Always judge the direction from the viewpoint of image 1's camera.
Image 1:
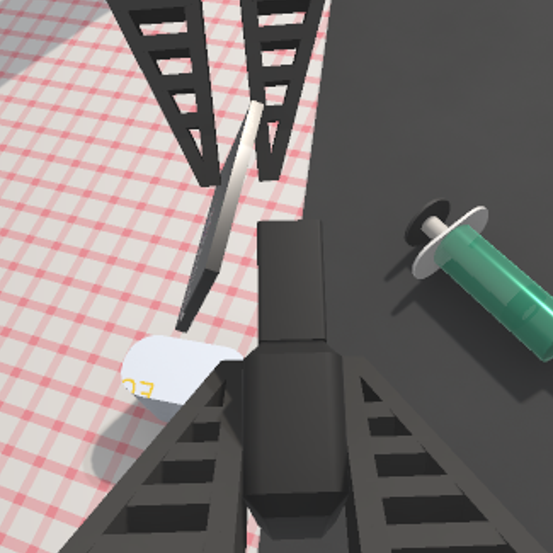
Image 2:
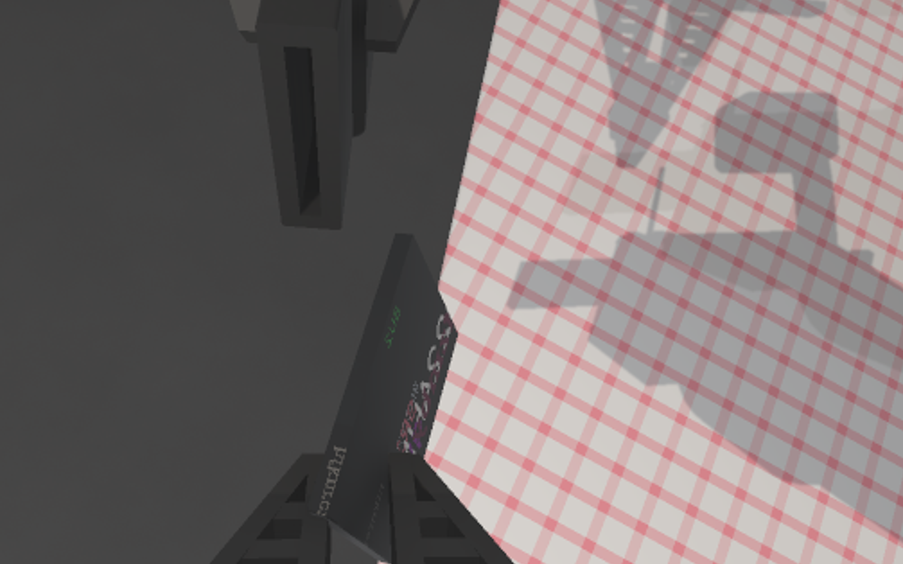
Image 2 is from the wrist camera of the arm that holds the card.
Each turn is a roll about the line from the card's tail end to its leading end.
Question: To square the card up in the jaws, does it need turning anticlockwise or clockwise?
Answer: Anticlockwise
